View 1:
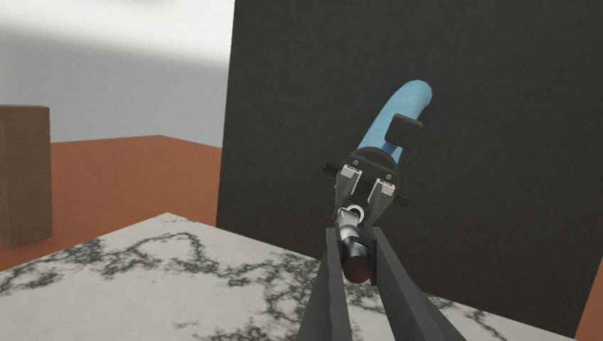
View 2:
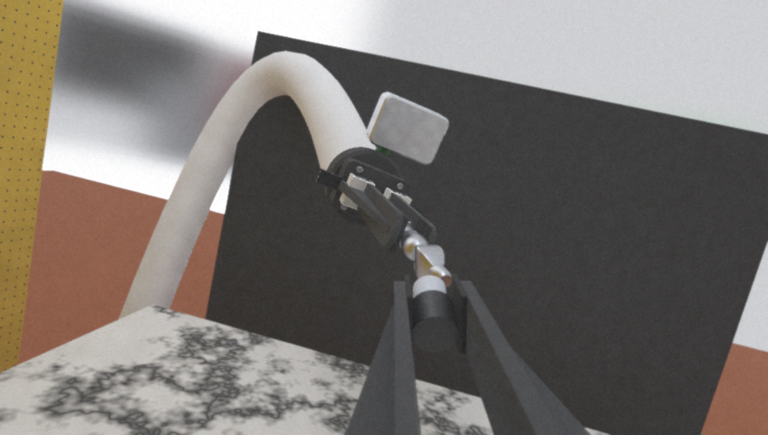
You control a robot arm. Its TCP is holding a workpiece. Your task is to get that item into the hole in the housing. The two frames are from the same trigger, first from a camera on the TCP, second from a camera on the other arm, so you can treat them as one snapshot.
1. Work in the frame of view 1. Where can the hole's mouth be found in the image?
(354, 214)
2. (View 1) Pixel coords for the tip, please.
(342, 212)
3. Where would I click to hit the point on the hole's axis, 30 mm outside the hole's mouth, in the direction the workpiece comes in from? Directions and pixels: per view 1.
(355, 213)
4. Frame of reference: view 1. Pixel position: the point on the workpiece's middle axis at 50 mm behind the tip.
(350, 243)
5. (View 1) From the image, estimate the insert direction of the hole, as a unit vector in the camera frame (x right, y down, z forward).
[0.12, 0.15, 0.98]
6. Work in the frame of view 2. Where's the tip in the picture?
(445, 281)
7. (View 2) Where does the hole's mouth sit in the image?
(429, 288)
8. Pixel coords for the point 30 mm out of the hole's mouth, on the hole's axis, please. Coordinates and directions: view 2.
(423, 244)
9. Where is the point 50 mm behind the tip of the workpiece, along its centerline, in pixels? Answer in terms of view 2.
(412, 244)
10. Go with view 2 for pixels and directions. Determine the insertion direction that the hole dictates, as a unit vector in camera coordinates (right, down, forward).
[-0.01, 0.47, -0.88]
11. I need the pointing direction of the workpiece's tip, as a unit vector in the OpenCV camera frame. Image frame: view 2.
[0.18, 0.22, -0.96]
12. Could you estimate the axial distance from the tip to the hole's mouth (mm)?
6.3 mm
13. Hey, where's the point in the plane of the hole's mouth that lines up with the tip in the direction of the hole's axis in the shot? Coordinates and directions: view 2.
(447, 291)
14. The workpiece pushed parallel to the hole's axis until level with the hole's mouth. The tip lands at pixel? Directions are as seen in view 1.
(342, 212)
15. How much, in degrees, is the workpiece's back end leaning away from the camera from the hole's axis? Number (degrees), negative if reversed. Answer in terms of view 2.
13
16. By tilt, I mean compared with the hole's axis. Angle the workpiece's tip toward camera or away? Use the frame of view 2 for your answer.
away
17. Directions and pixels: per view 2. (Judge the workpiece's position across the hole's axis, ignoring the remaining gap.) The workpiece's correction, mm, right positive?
-6.5 mm
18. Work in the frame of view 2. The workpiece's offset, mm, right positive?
6.5 mm
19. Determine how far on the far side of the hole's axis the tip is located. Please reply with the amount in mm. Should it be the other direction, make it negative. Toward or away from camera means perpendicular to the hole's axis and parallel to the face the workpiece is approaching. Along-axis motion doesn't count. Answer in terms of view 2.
2.8
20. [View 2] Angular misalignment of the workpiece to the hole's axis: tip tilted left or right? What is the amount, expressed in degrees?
Right, 14 degrees
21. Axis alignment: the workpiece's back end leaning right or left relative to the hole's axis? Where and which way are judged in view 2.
Left
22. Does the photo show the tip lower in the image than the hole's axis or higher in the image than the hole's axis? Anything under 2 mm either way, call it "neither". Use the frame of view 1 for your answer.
neither
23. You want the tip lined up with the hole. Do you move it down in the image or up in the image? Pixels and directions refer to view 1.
Down
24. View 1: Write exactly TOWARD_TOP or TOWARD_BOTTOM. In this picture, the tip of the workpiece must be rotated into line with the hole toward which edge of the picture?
TOWARD_BOTTOM
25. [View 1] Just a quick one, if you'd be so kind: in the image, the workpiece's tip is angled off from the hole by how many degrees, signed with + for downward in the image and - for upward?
-18°
